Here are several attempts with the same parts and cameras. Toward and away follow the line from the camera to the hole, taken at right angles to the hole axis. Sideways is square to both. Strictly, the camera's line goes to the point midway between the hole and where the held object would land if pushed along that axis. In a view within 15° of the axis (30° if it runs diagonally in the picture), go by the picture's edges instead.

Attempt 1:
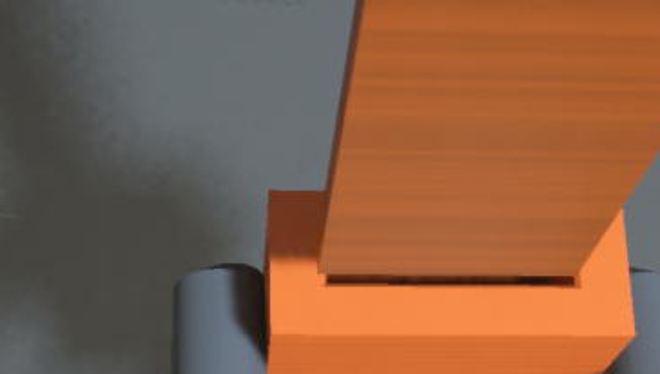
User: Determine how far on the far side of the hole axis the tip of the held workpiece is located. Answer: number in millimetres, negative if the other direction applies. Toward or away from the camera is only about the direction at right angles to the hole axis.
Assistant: -2.8
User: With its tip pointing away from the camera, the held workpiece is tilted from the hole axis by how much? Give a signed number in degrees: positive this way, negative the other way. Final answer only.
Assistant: -0.3
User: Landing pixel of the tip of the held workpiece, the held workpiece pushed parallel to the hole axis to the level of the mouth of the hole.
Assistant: [432, 294]
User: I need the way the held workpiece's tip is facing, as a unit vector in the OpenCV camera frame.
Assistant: [-0.07, 0.29, 0.96]

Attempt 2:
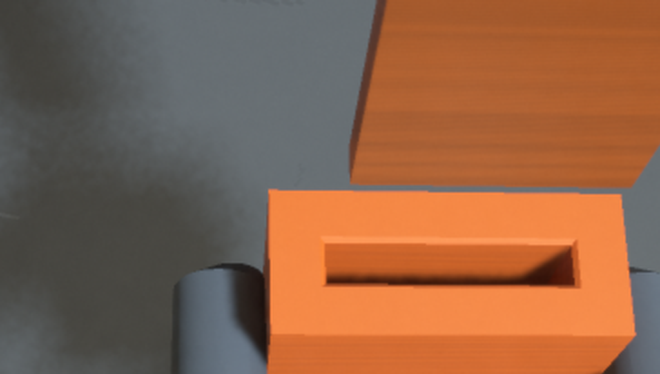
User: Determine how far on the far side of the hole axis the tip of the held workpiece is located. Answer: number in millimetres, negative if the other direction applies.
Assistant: 0.0
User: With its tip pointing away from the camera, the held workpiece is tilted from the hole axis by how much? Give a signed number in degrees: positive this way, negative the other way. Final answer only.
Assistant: 0.0
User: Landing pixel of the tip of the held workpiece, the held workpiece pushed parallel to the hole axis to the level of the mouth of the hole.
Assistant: [450, 262]
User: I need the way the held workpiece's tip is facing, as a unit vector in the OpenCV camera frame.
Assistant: [-0.07, 0.28, 0.96]

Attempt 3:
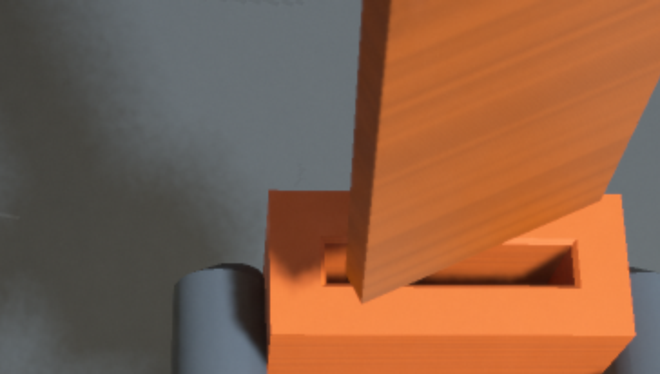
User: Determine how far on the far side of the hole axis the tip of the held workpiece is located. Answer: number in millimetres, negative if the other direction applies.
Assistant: -1.8
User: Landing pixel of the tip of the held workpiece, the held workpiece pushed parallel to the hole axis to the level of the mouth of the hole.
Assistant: [451, 288]
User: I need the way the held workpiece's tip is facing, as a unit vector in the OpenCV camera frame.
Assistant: [0.00, 0.29, 0.96]

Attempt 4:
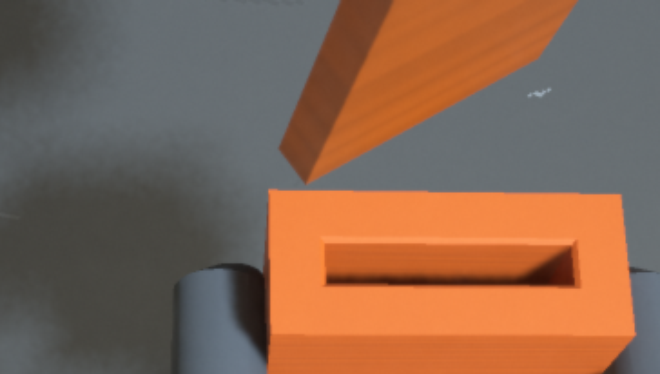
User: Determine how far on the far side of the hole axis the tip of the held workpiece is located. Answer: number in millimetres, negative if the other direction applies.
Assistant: -2.0
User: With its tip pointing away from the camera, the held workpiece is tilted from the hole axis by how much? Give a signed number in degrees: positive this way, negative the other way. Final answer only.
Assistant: -6.8
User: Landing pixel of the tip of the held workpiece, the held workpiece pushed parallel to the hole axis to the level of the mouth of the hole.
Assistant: [370, 262]
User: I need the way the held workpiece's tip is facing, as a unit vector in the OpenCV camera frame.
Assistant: [-0.25, 0.33, 0.91]

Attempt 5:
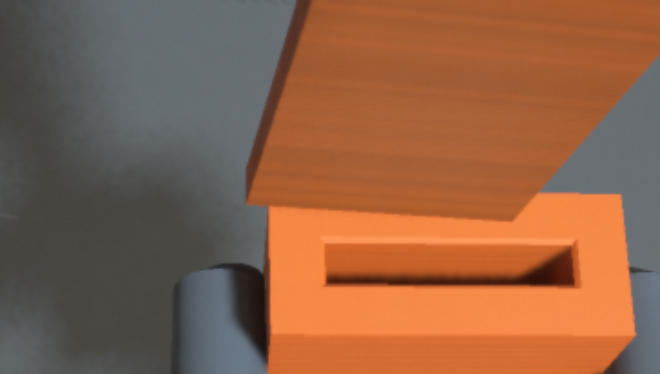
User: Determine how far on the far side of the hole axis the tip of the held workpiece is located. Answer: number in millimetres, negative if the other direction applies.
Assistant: -2.1
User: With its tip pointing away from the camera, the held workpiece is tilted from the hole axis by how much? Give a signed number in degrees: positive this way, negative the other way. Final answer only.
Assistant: 1.4
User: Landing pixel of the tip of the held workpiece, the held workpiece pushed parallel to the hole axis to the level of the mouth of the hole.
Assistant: [363, 261]
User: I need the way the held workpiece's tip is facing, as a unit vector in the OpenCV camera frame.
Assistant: [-0.18, 0.22, 0.96]

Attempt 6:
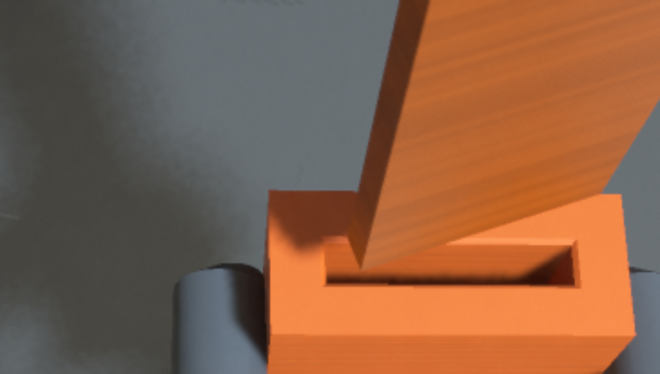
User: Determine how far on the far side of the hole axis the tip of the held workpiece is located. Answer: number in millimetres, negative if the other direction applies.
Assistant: 0.2
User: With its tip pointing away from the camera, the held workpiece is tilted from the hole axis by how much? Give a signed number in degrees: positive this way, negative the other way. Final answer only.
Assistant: 0.0
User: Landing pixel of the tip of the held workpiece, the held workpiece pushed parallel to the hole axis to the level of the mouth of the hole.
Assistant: [455, 261]
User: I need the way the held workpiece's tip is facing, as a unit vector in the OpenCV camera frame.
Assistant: [-0.07, 0.28, 0.96]

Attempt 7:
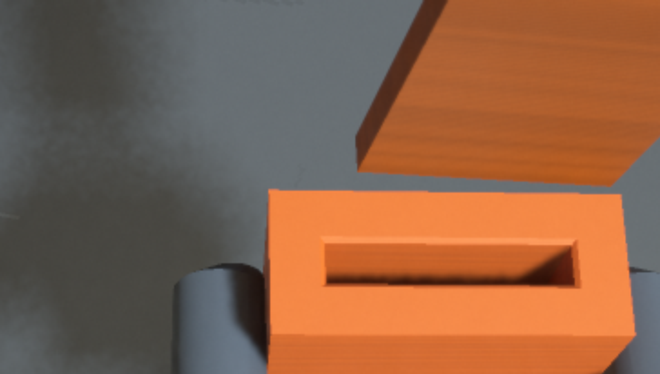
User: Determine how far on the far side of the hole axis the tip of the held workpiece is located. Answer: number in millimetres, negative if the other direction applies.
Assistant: 2.6
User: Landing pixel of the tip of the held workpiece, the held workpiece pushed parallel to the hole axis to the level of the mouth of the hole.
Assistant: [458, 228]
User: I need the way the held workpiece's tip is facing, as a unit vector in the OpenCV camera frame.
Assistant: [-0.21, 0.26, 0.94]

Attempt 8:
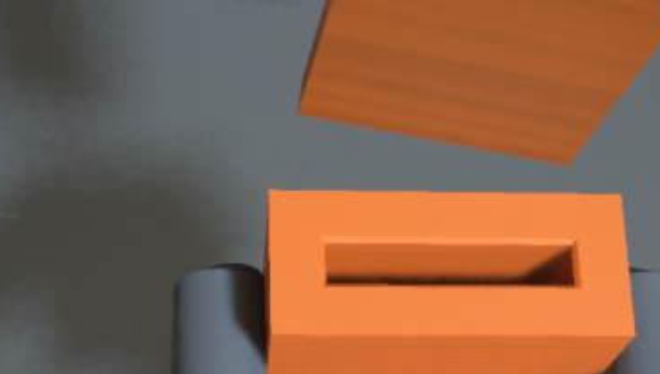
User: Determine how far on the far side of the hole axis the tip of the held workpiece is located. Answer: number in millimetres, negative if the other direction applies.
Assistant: 2.0
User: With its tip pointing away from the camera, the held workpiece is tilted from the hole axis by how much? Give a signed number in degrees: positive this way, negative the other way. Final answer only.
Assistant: -2.2
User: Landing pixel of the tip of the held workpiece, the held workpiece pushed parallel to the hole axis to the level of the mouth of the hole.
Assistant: [406, 219]
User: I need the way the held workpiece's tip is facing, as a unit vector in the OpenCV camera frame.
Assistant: [-0.17, 0.28, 0.94]
